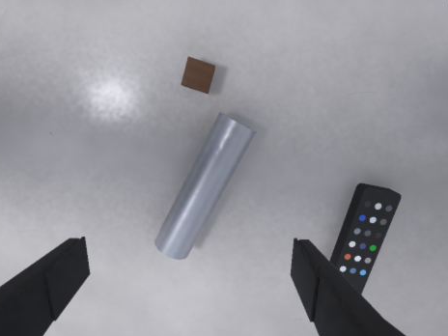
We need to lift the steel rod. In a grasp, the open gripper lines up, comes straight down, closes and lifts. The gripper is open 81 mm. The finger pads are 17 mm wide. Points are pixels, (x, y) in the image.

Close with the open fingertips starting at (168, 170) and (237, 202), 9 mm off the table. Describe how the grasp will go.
It's held firmly, and lifts cleanly.
